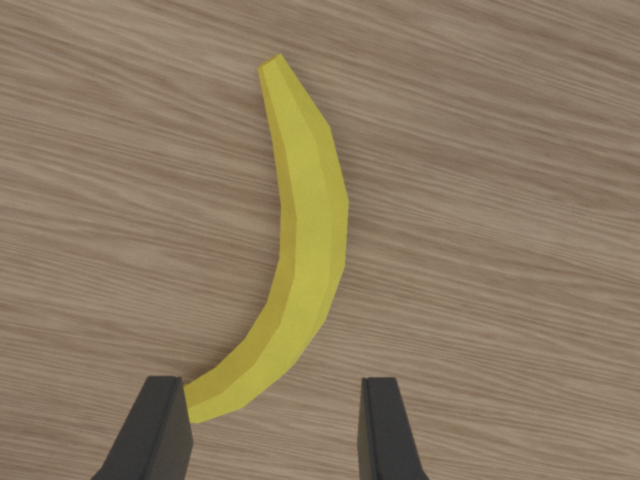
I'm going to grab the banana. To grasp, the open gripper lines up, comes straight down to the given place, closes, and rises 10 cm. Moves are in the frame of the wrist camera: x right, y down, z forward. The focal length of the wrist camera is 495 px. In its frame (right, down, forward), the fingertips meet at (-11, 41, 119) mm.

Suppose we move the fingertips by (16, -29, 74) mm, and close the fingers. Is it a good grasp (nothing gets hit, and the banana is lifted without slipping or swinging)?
No
